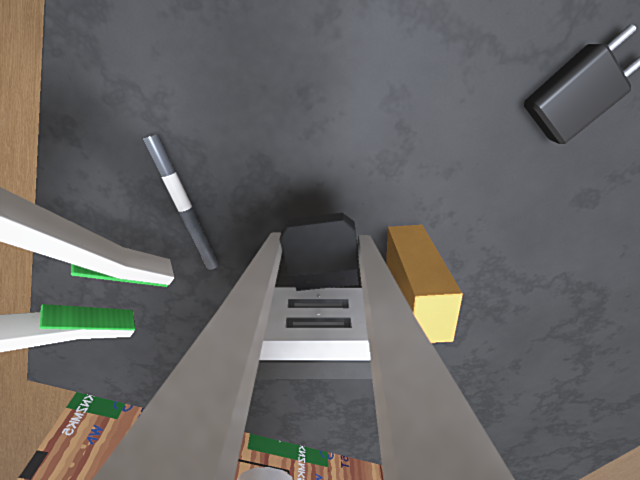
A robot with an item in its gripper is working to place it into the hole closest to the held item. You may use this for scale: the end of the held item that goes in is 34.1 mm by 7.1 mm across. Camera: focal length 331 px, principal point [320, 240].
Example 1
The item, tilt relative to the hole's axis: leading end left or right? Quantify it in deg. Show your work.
Leading end at [327, 284]
30 mm back along its center line: [318, 237]
If it were straight, that would be at [328, 237]
The difference has a component of 10.2 px left
At about 1.98 px/mm, that's 10.2 / 1.98 = 5.2 mm
Its back end leans asin(5.2 / 30) = 10° that way, so its leading end points right
Answer: right, 10°
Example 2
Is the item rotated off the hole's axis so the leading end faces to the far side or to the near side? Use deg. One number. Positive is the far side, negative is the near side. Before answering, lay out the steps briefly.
If it were straight, the item would be seen about 51° from end-on
It's seen about 51° from end-on
Its back end leans 51 - 51 = 0°
Answer: 0
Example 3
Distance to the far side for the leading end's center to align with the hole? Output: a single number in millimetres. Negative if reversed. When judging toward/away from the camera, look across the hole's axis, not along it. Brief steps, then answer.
Leading end at [327, 284], hole at [318, 303]
Gap along the axis ≈ 14.0 mm
Pushed straight in, it lands at [326, 303]
Its miss has a component of 0.4 px to the far side
Scale that way ≈ 1.19 px/mm
Offset = 0.4 / 1.19 = 0.3 mm
Answer: -0.3
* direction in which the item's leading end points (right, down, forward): [0.16, 0.84, 0.51]
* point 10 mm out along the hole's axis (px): [318, 289]
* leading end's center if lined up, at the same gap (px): [318, 284]
